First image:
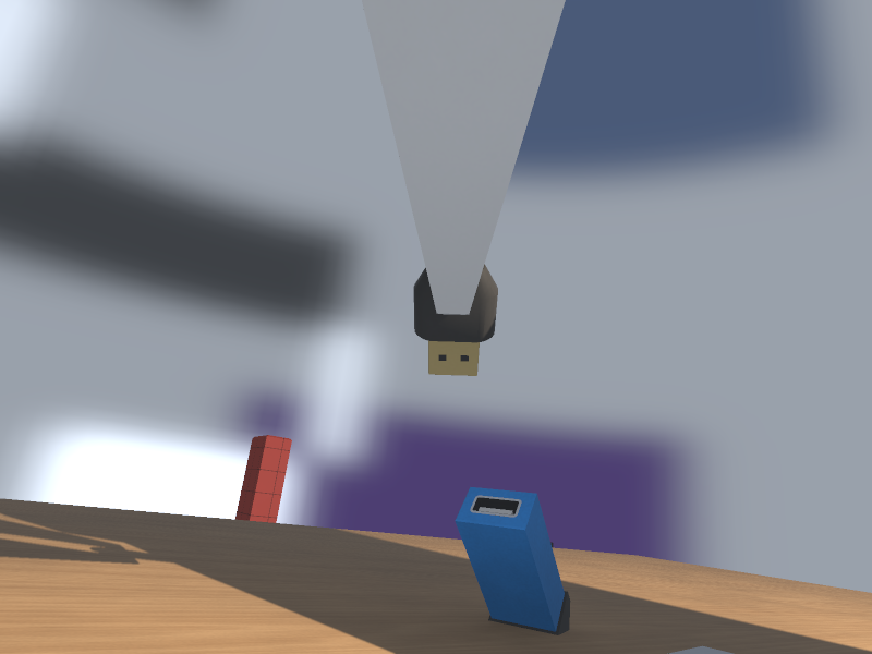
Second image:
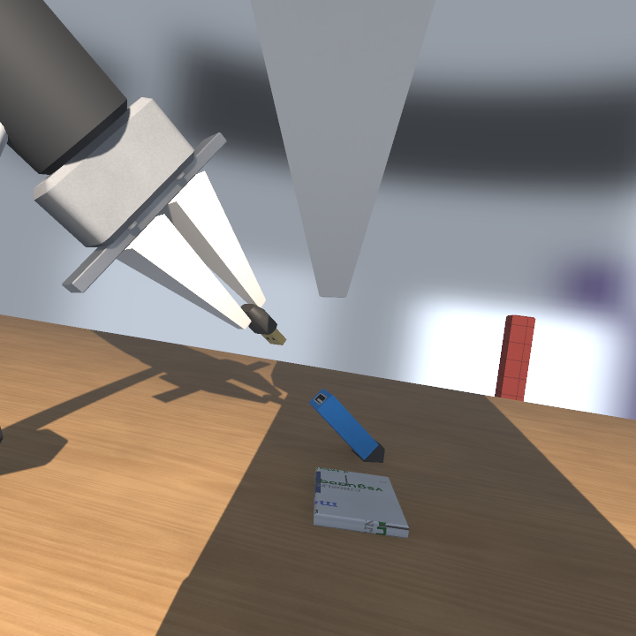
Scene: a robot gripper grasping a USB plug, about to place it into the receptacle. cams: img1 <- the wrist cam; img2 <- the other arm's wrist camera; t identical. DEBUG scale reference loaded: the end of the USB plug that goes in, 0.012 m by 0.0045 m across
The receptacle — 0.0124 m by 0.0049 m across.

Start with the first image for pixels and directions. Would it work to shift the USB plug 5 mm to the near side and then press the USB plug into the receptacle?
No. Tilt the USB plug's rear end 15 degrees left and 12 degrees to the far side, pivoting on its leading end. Turn it 20 degrees clockwise, as seen from its rear end. Then make that move, and slide it straight in.
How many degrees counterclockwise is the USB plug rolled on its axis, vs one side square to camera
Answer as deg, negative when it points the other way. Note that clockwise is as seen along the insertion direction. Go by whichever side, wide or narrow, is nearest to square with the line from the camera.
0
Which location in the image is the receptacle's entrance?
[495, 506]
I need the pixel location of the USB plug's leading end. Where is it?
[453, 369]
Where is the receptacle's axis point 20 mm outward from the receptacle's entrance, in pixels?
[477, 450]
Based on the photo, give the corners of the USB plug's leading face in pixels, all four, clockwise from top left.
[429, 363], [477, 364], [477, 376], [428, 375]
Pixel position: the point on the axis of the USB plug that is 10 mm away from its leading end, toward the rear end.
[454, 338]
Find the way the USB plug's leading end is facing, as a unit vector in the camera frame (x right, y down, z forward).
[-0.01, 0.80, 0.60]
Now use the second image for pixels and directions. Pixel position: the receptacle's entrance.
[320, 398]
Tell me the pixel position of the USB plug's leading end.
[278, 341]
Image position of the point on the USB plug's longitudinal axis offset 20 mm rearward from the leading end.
[257, 319]
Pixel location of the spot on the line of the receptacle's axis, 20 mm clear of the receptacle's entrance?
[298, 375]
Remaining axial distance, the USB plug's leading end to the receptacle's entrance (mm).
42 mm
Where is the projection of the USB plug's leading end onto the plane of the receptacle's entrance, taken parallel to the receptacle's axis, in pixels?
[324, 392]
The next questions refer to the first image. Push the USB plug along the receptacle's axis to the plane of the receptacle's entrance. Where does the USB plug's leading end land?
[492, 491]
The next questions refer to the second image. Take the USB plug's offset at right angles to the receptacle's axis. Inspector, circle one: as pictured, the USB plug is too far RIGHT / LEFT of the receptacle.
Right
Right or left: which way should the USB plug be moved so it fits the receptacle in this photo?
left
